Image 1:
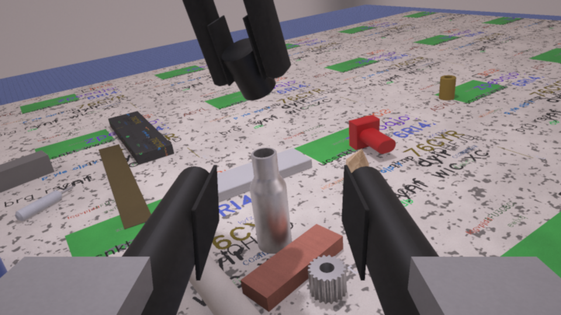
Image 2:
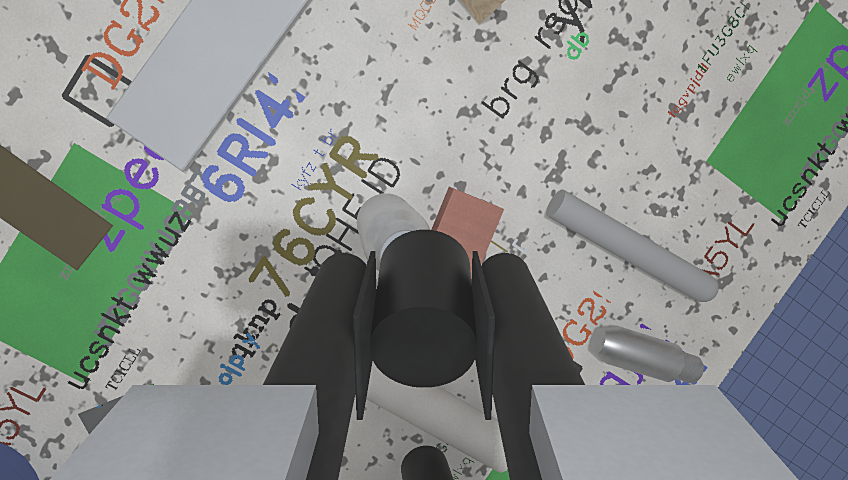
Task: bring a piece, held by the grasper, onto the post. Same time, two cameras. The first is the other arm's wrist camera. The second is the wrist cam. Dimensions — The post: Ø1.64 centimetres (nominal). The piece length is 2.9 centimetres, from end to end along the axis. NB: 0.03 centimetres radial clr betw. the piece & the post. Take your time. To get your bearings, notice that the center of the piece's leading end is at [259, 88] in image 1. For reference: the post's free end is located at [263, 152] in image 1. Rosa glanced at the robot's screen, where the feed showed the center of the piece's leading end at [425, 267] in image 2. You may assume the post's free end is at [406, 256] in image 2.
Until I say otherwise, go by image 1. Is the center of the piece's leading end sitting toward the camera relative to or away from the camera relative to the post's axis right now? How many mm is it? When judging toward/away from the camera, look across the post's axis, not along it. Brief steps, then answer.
Image 1: leading end at [259, 88], post at [263, 152]
Image 2: leading end at [425, 267], post at [406, 256]
Let g be the gap along the axis, d the offset away from image 1's camera, and s the offset to the right in image 1
s ≈ 2.2 mm
In image 1 it looks 38.5 mm out along the axis: 0.9 g + 0.43 d = 38.5
In image 2 it looks 4.5 mm out along the axis: 0.23 g - 0.97 d + 0.05 s = 4.5
Solving: g = 40.4 mm, d = 5.0 mm
Answer: Away, 5.0 mm
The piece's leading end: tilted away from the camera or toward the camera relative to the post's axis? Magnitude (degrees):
Away, 16°
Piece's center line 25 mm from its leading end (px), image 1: [241, 54]
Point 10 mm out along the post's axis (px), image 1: [261, 138]
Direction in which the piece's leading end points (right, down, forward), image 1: [0.36, 0.66, 0.66]
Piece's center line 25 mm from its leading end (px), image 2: [423, 337]
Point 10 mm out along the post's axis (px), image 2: [410, 263]
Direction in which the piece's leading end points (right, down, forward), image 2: [0.01, -0.53, 0.85]
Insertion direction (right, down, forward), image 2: [-0.15, -0.17, 0.97]
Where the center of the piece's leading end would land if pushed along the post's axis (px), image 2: [405, 238]
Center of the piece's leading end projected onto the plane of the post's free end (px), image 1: [266, 149]
